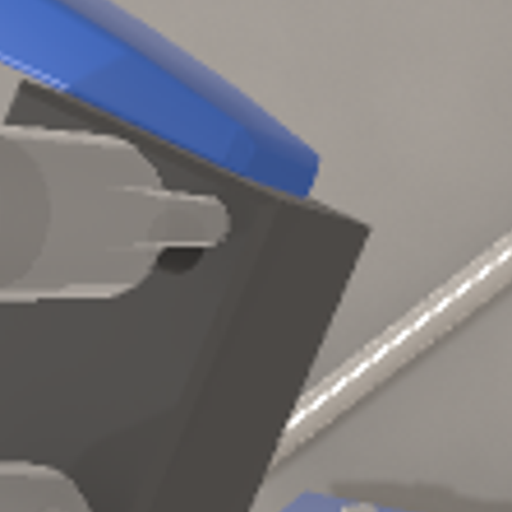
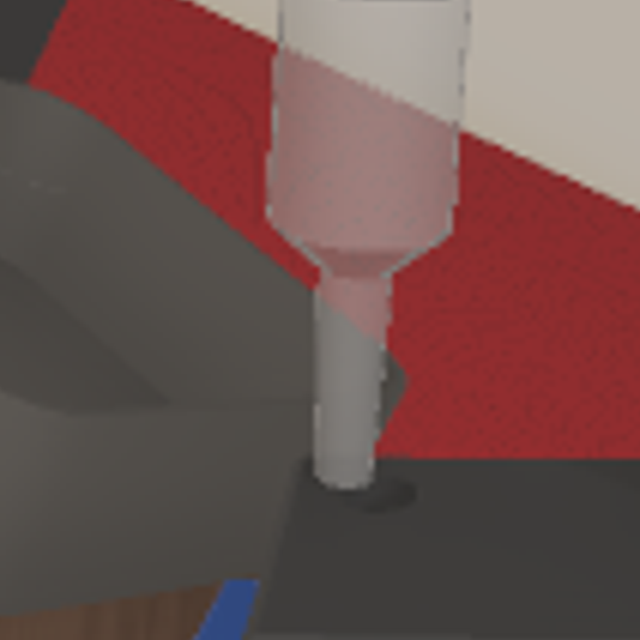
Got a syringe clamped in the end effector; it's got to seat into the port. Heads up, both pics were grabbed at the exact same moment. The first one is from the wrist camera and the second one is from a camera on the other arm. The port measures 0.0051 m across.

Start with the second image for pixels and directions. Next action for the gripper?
Tilt the syringe's back end 5° left, pivoting on its tip. Shift the syringe 2.2 mm right and 2.2 mm towards the camera. Then push it straight in.
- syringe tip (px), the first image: (207, 221)
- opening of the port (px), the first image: (175, 241)
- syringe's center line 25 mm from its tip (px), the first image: (38, 214)
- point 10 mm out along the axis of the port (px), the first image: (113, 226)
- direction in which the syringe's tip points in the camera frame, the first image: [0.46, 0.00, 0.89]
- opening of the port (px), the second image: (378, 494)
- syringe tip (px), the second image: (342, 476)
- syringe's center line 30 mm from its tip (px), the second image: (374, 14)
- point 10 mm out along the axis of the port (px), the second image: (372, 347)
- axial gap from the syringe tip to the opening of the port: 0.3 mm
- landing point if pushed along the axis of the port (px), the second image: (342, 479)
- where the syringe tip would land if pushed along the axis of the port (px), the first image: (208, 221)
